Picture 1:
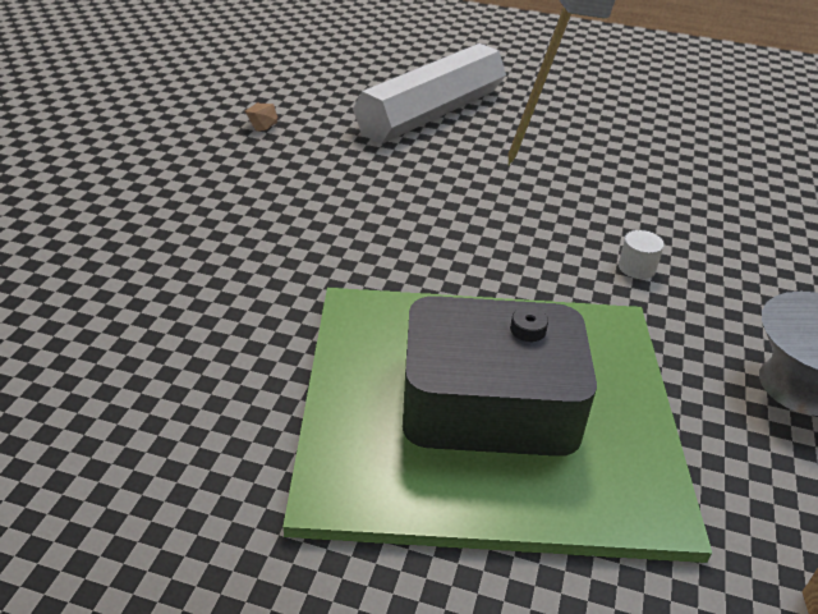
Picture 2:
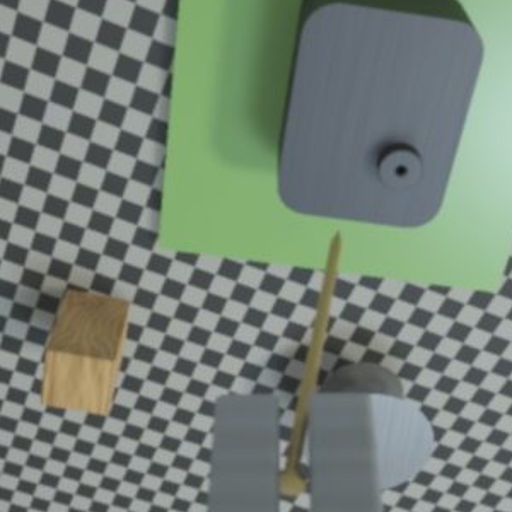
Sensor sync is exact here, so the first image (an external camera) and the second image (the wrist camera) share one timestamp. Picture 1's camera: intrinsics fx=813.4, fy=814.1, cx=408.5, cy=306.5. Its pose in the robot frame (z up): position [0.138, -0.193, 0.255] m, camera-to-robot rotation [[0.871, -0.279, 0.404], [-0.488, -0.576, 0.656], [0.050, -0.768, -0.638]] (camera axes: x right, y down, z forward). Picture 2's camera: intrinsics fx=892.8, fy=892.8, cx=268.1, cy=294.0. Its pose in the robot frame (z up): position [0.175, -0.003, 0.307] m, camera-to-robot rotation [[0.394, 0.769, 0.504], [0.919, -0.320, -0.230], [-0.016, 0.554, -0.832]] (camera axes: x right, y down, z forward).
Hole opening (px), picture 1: x=530, y=318
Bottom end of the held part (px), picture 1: x=508, y=165
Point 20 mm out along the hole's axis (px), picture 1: x=538, y=275
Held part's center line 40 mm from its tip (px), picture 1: x=555, y=41
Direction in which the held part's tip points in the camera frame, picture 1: [-0.21, 0.65, 0.73]
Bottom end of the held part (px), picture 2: x=338, y=231
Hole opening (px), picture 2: x=400, y=171
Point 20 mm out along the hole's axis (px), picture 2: x=408, y=201
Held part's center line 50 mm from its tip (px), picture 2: x=304, y=403
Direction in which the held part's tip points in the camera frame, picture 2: [0.18, -0.66, 0.73]
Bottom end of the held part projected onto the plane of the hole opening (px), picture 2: x=325, y=96
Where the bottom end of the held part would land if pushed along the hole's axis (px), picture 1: x=479, y=364
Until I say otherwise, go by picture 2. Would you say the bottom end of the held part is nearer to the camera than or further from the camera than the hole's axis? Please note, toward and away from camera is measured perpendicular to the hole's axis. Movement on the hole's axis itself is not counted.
Nearer
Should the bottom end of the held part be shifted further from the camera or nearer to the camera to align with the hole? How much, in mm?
Further, 28.4 mm
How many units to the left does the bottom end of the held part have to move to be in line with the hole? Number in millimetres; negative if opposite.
-18.1
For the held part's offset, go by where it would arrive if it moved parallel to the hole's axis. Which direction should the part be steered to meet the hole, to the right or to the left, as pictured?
It should be steered to the right.
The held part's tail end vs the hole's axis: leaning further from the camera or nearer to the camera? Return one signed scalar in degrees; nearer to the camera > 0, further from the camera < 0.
-6.1
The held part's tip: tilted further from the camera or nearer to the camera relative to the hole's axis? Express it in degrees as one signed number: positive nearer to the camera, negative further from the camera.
6.1
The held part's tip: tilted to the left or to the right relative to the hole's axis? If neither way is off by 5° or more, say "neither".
Right
